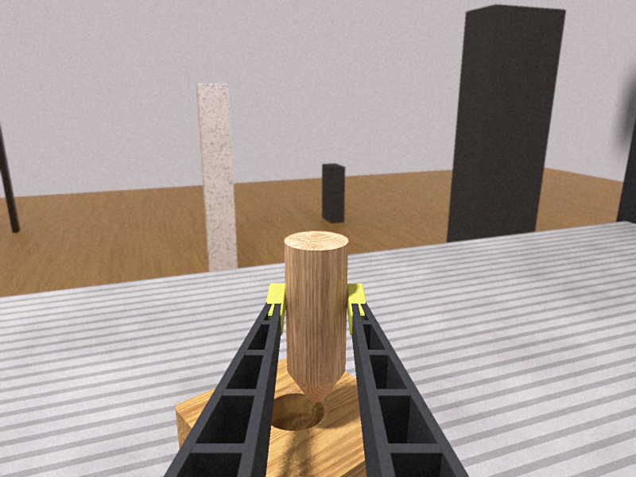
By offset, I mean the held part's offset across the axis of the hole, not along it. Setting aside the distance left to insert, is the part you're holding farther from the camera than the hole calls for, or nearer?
Nearer

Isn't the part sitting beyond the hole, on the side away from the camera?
No

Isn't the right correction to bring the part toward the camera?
No

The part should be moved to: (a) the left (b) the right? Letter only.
a
